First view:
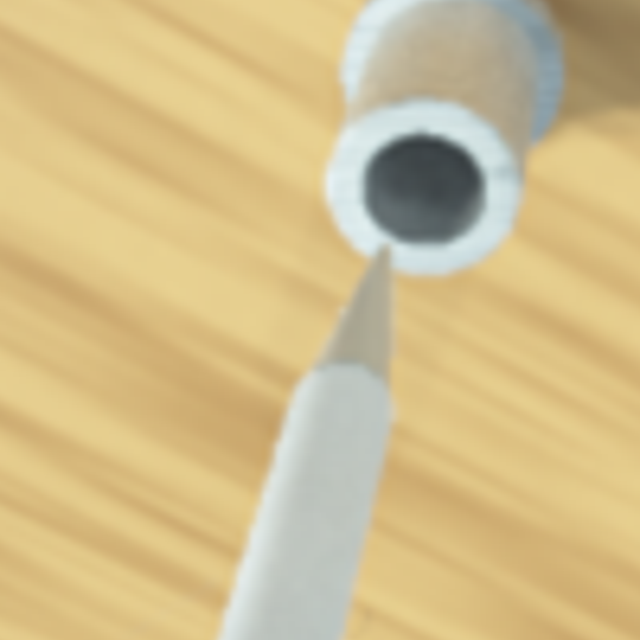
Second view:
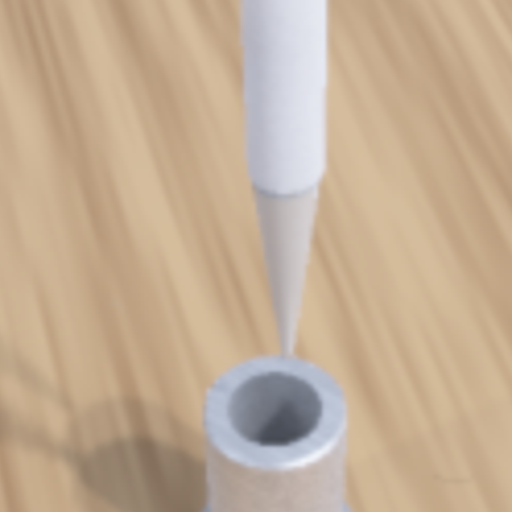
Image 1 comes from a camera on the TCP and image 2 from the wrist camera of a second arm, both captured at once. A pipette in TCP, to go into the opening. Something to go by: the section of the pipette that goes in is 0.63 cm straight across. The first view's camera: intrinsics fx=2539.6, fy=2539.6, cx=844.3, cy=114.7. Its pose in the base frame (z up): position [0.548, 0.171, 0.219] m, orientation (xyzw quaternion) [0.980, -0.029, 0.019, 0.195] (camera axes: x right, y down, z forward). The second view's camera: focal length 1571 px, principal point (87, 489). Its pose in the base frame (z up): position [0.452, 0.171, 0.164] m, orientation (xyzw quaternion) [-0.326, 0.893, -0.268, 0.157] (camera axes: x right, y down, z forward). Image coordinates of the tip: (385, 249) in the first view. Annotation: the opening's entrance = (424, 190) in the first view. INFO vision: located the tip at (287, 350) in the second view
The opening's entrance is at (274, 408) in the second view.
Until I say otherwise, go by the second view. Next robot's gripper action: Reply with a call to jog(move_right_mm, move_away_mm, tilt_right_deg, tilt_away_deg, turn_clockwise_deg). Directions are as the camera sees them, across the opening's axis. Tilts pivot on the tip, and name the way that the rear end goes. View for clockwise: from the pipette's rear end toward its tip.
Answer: jog(-1.4, 1.2, 0, 0, 0)
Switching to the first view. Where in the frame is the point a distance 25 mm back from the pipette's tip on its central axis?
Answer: (343, 407)
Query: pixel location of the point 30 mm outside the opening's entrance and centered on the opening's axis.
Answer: (379, 365)
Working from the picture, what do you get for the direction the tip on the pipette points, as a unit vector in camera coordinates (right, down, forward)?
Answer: [-0.05, -0.38, 0.92]
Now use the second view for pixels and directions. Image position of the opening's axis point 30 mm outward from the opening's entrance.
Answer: (271, 208)
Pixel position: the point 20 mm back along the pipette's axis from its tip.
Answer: (285, 208)
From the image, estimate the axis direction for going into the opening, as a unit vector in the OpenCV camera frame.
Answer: [0.11, 0.58, 0.81]
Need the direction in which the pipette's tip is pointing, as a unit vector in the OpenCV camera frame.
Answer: [0.11, 0.58, 0.81]
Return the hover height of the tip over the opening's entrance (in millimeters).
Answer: 11
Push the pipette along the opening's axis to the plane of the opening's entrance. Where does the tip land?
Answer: (287, 417)
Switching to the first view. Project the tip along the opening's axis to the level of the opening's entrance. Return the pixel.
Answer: (401, 191)
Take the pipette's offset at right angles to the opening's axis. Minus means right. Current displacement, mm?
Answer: 2 mm
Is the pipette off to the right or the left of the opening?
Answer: It's off to the left.
